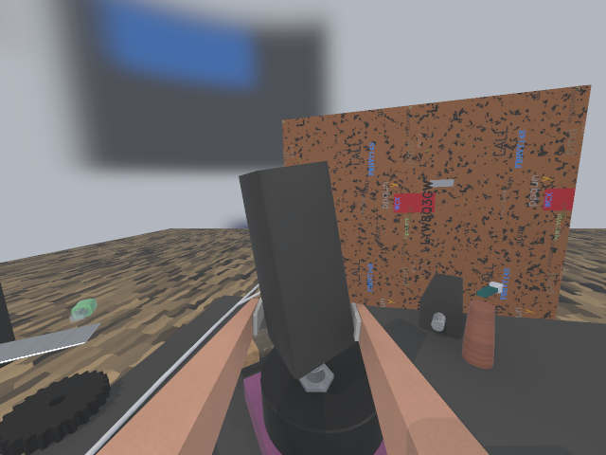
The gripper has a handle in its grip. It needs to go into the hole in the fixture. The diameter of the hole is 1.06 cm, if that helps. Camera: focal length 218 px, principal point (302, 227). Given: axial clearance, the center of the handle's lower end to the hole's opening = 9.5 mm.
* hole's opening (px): (315, 374)
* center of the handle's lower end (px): (314, 364)
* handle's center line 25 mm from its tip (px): (307, 324)
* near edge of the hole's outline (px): (315, 383)
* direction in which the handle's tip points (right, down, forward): [0.15, 0.96, 0.24]
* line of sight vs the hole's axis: 47 degrees
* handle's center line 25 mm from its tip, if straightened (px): (313, 320)
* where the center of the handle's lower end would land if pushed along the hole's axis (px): (315, 380)

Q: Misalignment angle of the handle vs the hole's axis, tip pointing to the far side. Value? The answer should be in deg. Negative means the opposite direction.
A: 5

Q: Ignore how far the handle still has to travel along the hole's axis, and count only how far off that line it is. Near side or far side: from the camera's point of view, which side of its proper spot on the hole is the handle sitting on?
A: Near side

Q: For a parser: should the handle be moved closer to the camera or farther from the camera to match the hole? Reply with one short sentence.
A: It should be moved farther from the camera.

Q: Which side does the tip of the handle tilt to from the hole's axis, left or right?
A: right

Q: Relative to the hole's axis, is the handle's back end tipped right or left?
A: left
